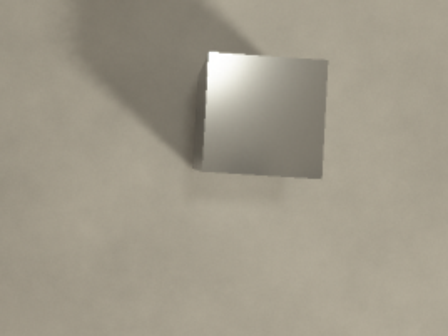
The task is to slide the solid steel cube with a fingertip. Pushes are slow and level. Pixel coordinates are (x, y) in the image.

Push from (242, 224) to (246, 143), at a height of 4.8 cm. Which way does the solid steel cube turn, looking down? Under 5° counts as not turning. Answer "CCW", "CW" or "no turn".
CW
